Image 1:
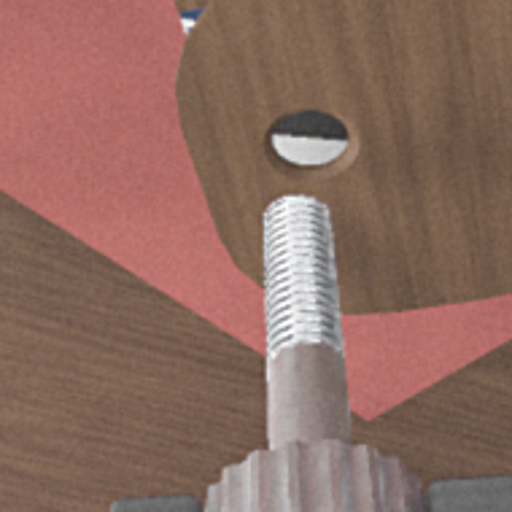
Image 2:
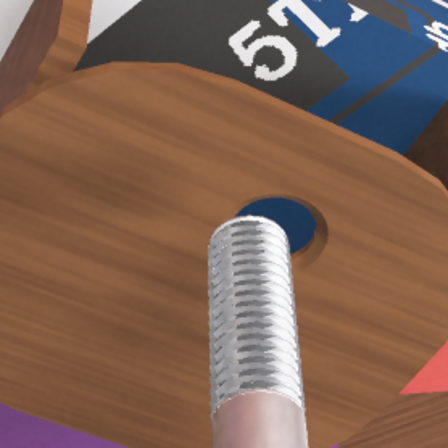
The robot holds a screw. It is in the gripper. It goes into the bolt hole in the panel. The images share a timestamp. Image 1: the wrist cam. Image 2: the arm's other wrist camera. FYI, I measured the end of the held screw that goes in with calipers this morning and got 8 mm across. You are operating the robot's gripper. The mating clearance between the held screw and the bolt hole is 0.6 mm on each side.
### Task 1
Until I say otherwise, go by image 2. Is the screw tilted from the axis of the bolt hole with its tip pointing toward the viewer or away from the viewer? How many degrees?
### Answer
toward, 1.3°
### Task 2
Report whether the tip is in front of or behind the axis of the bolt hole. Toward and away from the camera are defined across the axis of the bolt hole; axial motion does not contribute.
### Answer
in front
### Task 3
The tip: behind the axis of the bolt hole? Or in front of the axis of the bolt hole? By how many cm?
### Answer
in front, 0.52 cm
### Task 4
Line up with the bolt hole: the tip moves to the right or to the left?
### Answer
right
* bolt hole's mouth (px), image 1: (311, 144)
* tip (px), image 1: (297, 218)
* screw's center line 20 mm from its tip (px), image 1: (305, 358)
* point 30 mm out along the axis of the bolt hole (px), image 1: (322, 354)
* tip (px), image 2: (248, 243)
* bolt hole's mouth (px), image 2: (273, 236)
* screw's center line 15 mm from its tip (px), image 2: (255, 363)
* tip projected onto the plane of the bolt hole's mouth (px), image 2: (245, 199)
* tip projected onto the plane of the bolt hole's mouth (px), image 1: (295, 179)
